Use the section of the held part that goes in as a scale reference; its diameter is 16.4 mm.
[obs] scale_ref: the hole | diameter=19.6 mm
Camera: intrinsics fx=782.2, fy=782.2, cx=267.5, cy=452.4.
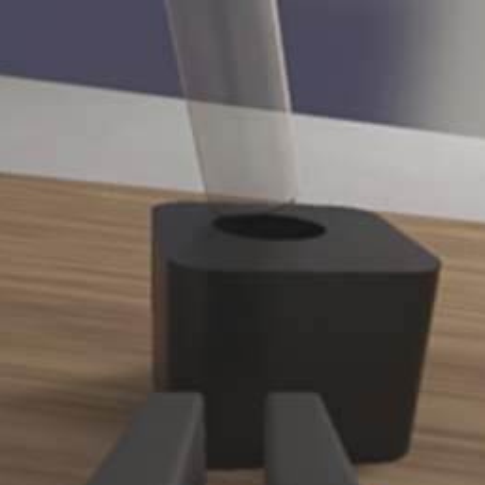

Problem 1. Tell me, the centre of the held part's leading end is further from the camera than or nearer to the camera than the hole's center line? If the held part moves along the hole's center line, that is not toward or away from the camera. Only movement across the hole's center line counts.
further

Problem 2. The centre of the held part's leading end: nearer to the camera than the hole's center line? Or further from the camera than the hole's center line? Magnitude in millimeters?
further, 4.4 mm

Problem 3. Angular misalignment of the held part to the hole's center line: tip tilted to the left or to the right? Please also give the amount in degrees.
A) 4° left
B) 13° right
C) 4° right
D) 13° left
B

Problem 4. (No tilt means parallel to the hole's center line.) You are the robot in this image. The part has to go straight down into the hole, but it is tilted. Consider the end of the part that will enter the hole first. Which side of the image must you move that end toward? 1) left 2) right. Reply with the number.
1

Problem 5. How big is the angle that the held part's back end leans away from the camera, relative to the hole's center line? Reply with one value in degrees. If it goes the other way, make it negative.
-7

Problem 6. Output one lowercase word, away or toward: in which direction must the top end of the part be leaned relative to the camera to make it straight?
away

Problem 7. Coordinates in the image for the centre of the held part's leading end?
(255, 202)

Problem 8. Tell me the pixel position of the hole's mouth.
(269, 226)

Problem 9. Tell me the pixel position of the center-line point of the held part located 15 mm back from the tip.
(239, 111)

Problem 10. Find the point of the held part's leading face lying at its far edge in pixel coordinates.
(255, 189)

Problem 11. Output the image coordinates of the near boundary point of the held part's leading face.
(254, 216)

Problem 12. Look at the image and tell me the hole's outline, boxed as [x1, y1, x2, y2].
[212, 213, 325, 240]

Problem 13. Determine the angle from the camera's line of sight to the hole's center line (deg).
77°

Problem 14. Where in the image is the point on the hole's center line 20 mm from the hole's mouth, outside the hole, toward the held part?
(277, 98)

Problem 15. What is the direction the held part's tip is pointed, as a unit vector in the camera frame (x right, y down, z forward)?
[0.16, 0.80, 0.57]

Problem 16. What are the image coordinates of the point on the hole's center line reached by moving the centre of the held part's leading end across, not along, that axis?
(270, 208)

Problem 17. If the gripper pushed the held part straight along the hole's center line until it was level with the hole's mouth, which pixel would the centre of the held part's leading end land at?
(254, 219)

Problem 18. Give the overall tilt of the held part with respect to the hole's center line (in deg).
15°
